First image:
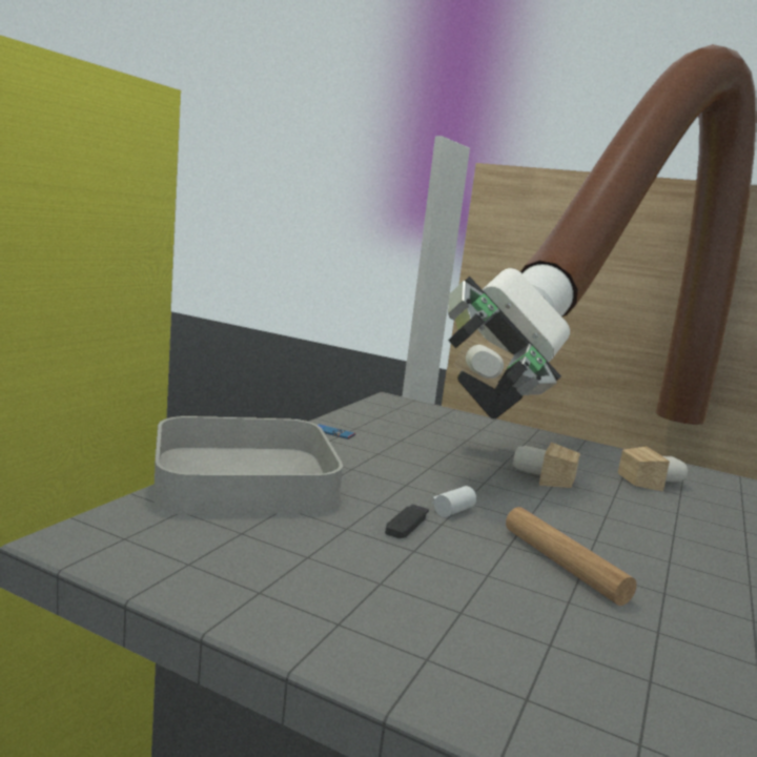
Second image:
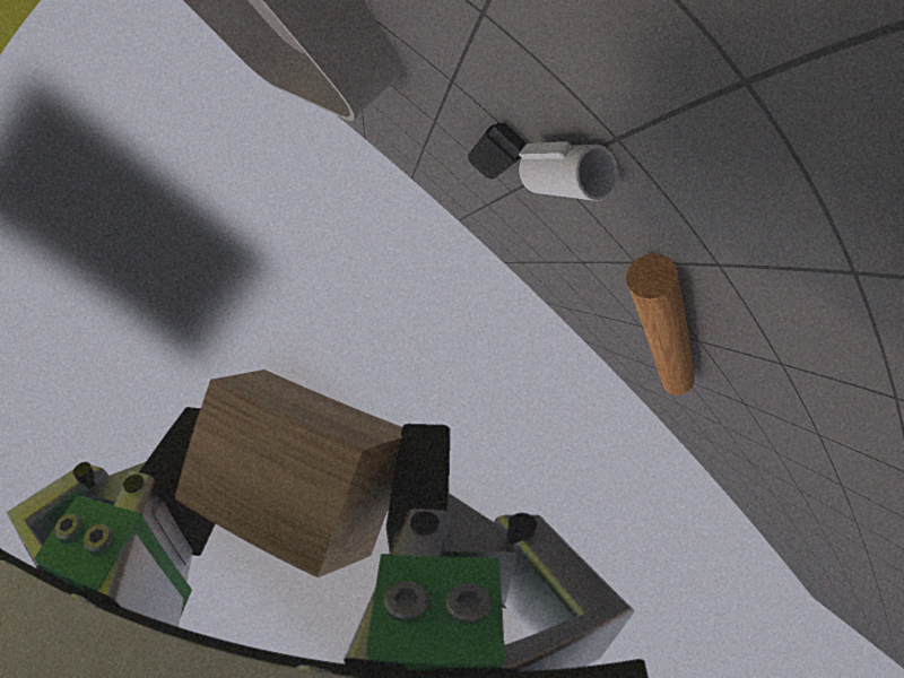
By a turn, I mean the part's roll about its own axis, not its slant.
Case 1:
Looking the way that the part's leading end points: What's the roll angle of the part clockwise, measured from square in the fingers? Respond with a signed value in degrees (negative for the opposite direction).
18.6
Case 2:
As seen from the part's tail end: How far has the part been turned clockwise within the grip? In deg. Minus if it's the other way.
18.6
